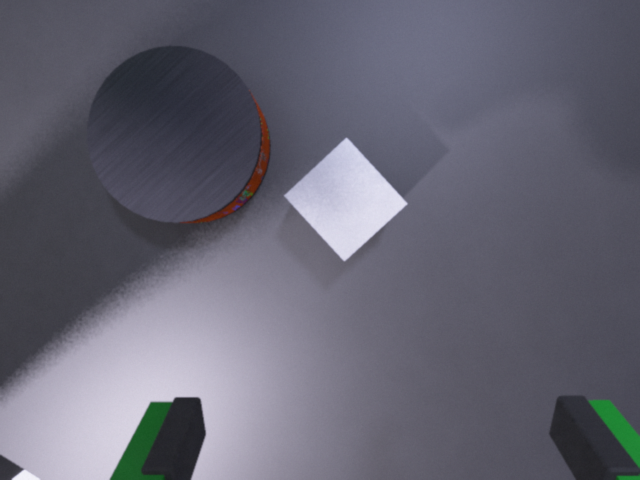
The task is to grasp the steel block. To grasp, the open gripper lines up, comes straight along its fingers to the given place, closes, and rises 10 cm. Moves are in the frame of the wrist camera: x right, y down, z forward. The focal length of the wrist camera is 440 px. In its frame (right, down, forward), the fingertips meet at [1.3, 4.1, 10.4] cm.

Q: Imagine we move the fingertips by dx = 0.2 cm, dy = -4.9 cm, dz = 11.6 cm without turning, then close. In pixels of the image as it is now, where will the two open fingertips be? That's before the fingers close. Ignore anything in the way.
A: [269, 226] and [433, 224]

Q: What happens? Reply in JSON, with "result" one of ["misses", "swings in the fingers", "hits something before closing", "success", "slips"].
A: {"result": "slips"}
